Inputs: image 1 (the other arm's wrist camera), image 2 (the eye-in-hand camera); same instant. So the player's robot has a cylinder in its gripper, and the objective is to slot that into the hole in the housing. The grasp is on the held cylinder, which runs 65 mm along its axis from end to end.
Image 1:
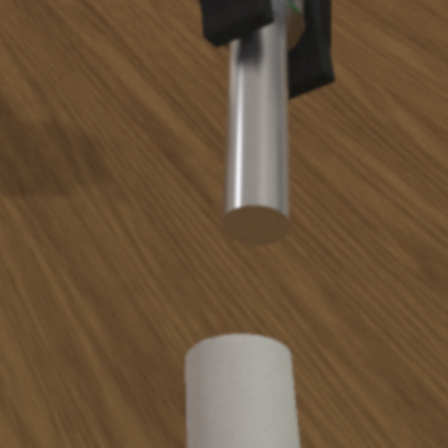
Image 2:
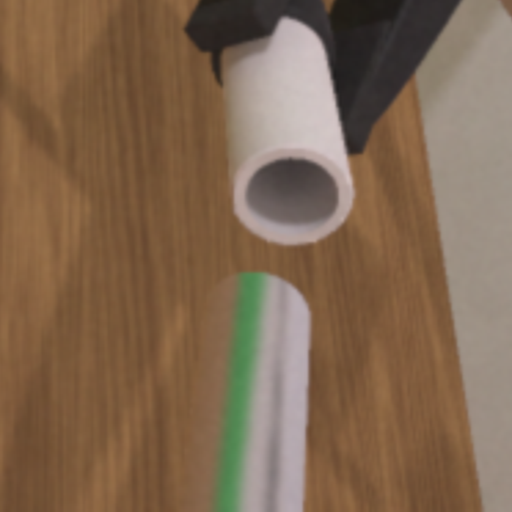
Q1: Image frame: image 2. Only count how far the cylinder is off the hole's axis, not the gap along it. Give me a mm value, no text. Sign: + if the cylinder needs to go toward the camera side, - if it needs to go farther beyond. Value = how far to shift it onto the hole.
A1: -2.2
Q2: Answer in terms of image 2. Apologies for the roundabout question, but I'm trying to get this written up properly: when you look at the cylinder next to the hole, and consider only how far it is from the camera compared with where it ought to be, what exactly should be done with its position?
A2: Move it farther from the camera
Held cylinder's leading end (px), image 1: (255, 225)
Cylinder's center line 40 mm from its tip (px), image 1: (258, 57)
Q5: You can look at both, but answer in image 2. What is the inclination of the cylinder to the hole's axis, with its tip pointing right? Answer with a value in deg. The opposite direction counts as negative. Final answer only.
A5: +7
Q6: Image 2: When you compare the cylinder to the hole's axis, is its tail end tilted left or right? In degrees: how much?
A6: Left, 7 degrees
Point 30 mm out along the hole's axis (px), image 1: (227, 181)
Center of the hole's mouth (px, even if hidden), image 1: (237, 355)
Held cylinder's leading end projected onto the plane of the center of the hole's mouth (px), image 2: (245, 186)
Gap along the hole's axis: 23.7 mm
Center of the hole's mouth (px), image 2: (291, 196)
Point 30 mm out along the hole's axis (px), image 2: (315, 368)
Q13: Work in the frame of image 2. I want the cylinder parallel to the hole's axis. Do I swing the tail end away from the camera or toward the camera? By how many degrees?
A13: Away, 2 degrees
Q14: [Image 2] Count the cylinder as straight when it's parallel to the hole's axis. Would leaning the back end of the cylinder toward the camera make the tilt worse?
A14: Yes
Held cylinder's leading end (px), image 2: (257, 315)
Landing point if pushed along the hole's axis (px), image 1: (267, 365)
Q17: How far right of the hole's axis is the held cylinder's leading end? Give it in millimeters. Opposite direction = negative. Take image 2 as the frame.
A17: -5.7
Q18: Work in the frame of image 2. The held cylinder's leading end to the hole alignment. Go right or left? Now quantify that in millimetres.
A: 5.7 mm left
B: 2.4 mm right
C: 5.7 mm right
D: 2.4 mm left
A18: C
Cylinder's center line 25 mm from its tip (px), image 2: (241, 490)
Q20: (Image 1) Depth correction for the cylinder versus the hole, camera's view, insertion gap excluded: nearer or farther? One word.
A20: nearer
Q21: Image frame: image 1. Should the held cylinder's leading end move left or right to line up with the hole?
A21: Left
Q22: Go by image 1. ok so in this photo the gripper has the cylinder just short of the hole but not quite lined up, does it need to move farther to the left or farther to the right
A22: farther to the left
